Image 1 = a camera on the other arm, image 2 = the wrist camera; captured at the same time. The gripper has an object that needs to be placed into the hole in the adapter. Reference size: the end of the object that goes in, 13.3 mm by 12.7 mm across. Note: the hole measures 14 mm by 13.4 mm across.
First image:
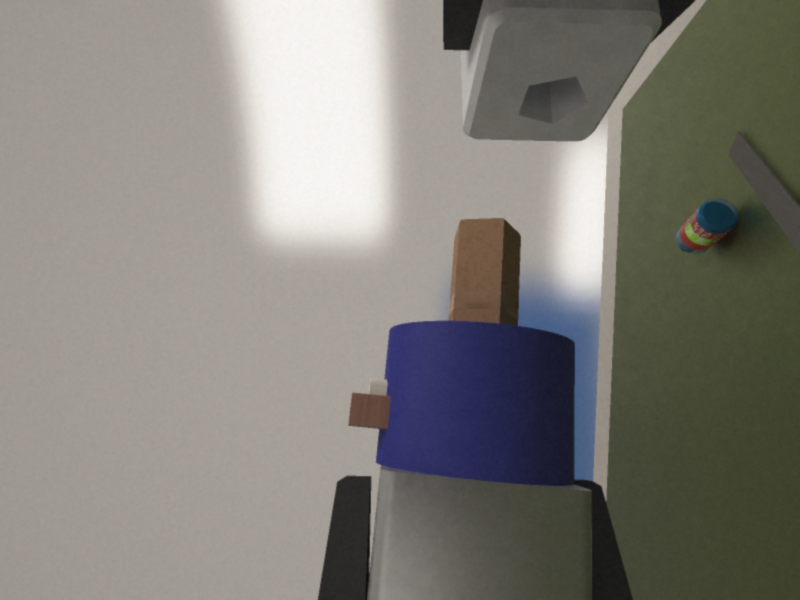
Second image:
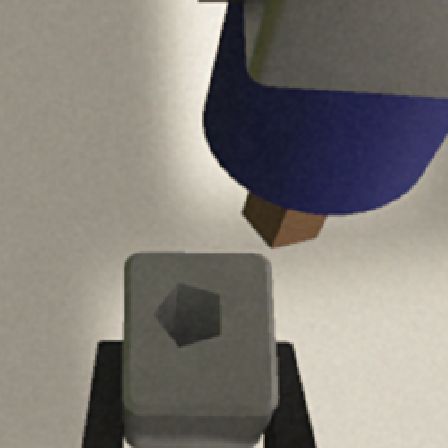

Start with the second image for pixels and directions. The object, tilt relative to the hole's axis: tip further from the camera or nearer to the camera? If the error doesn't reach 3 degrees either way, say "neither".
Nearer

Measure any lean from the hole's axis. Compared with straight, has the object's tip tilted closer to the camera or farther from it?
Closer to the camera.

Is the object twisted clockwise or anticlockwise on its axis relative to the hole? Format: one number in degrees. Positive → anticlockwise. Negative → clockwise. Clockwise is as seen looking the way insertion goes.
0.0

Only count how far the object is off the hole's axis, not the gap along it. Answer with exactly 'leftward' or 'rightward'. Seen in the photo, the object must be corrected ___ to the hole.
leftward

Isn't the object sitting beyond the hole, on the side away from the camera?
Yes

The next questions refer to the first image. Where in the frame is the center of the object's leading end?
[485, 230]

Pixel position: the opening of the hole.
[552, 101]

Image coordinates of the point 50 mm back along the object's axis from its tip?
[470, 500]

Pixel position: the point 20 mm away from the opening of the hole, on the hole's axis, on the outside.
[560, 188]

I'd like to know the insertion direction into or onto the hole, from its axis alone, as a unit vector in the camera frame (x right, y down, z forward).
[0.02, -0.95, 0.30]

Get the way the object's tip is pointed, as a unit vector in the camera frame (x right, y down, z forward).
[0.10, -0.96, 0.25]

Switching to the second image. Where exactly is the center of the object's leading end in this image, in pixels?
[281, 217]

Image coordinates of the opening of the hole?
[190, 314]

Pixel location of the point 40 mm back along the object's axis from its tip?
[358, 30]

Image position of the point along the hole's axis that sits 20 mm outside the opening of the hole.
[198, 264]

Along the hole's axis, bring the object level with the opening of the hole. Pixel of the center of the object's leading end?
[258, 290]

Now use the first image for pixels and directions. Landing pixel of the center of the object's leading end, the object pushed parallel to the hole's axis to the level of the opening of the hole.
[481, 117]

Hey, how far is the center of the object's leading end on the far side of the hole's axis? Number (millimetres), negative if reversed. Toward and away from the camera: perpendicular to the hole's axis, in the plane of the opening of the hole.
+1

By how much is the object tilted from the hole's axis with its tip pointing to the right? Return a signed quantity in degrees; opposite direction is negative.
+5.1

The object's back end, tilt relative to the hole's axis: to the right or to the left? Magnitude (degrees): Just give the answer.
Left, 5.1 degrees
